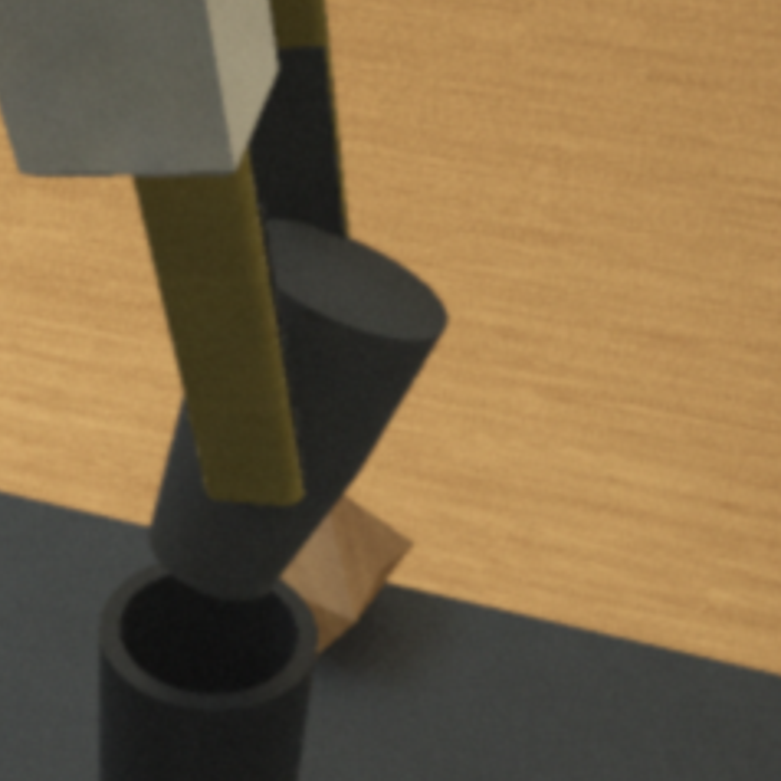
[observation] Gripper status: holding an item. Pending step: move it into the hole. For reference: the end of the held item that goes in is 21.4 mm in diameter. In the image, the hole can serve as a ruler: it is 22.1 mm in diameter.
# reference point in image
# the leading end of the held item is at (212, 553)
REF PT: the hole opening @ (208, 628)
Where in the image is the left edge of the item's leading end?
(148, 531)
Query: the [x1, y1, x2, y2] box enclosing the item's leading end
[148, 509, 275, 600]
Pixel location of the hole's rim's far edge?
(212, 569)
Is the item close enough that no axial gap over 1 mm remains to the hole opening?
no
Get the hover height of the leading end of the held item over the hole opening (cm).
1.22
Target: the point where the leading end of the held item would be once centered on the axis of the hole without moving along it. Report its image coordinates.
(214, 553)
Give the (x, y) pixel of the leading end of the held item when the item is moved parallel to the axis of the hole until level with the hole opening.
(206, 628)
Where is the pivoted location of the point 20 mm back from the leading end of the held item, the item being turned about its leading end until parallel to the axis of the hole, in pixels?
(222, 413)
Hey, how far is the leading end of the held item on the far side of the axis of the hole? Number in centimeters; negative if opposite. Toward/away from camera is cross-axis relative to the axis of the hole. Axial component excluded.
0.00
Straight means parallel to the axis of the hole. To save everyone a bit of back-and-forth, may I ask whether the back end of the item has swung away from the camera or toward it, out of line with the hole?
Away
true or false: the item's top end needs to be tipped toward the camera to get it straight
true
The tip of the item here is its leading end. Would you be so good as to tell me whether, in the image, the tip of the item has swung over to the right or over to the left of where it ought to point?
It has swung 18° over to the left.
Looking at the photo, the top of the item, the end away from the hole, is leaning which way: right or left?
right
